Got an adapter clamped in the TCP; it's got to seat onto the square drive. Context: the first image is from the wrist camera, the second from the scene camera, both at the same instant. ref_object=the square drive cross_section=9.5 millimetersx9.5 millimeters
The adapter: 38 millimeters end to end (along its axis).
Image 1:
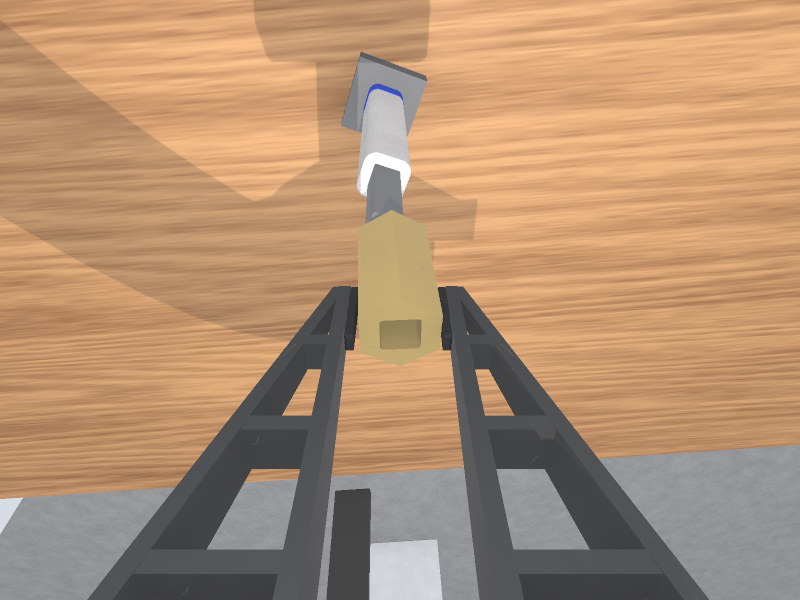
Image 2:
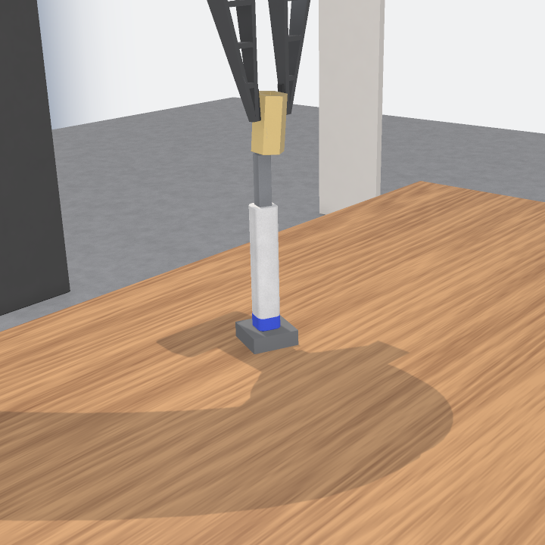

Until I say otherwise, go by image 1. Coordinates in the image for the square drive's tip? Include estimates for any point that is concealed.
(384, 229)
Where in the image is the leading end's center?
(391, 242)
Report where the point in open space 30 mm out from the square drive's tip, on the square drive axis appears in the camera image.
(384, 290)
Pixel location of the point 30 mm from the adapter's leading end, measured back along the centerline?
(398, 311)
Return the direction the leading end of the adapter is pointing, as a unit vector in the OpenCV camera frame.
[-0.06, -0.66, 0.75]
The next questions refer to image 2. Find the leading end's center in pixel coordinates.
(267, 151)
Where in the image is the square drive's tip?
(261, 153)
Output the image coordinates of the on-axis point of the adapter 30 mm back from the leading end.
(269, 106)
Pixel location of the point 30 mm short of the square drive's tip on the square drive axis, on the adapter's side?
(260, 108)
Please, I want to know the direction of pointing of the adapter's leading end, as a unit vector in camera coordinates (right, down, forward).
[-0.05, 0.93, 0.37]
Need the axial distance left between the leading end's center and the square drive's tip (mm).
1 mm
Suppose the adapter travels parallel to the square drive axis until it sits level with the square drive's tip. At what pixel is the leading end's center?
(267, 153)
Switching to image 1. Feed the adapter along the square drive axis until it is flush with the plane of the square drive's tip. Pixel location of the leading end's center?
(391, 239)
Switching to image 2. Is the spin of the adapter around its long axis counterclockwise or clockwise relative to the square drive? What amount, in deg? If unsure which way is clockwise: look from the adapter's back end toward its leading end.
Counterclockwise, 19°
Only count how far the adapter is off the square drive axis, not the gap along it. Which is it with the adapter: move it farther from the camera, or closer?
Move it farther from the camera, 1 mm.
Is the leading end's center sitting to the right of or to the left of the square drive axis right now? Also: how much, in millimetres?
Right, 4 mm
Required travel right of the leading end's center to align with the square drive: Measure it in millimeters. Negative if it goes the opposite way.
-4
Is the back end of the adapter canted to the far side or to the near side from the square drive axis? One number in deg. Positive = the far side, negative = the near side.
-1
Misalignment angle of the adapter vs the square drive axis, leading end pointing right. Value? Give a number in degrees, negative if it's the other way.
-4
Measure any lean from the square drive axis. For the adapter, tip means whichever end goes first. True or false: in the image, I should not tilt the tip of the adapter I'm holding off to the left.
True
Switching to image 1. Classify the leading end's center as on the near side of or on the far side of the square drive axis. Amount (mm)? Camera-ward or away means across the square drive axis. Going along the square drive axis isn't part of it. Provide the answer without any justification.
Far side, 3 mm
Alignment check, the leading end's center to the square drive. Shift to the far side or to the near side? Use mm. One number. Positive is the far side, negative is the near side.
-3
